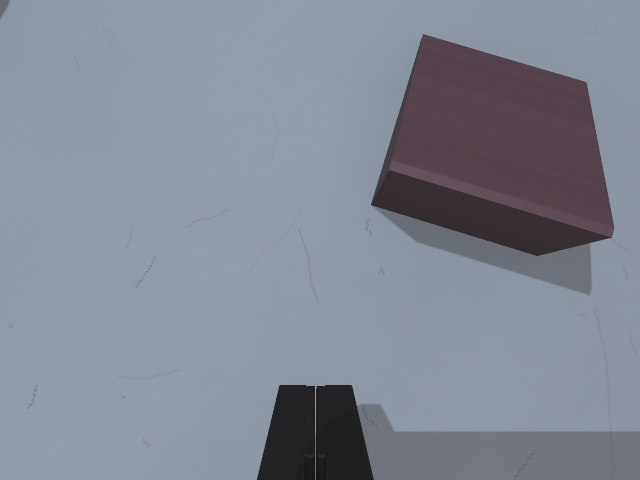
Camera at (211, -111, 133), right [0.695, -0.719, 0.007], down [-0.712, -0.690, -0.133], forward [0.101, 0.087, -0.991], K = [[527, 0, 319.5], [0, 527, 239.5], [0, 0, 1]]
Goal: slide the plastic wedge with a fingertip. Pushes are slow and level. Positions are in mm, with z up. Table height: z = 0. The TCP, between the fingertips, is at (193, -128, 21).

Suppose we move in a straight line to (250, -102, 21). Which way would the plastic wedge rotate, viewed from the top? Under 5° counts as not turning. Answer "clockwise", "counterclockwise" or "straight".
clockwise
